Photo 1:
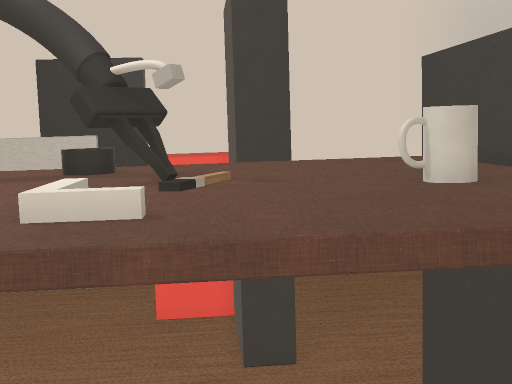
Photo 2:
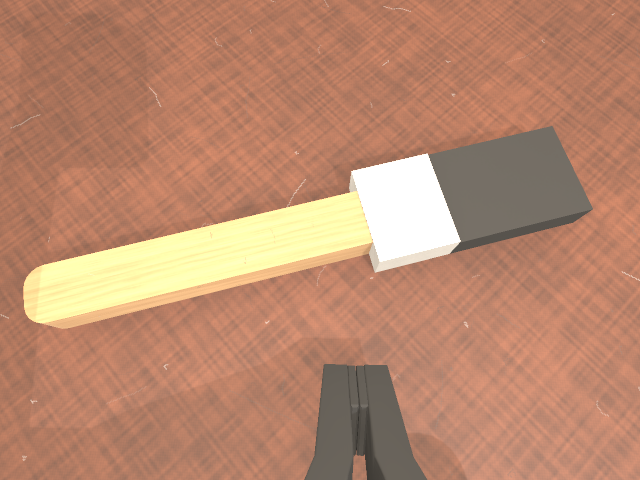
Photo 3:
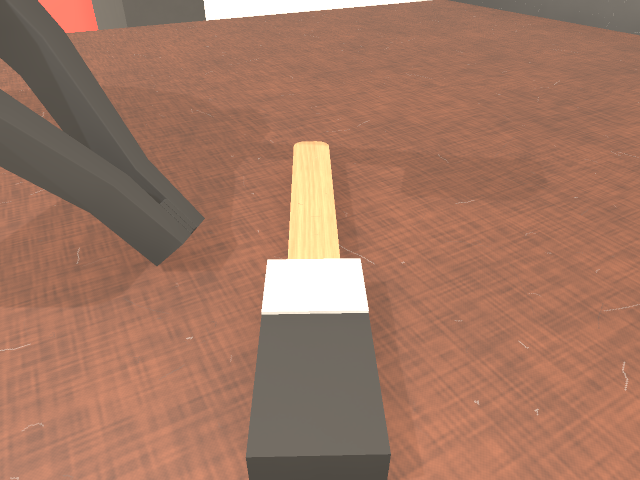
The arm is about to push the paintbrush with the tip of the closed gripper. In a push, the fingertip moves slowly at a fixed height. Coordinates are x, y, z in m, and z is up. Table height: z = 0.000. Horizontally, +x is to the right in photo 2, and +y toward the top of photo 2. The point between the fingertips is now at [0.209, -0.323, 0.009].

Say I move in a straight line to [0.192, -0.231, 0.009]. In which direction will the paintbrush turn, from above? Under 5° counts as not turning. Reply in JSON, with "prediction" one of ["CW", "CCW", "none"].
{"prediction": "CW"}

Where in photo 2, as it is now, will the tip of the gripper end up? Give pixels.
[299, 111]

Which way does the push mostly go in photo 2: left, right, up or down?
up

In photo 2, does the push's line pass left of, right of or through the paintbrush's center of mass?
Left of it
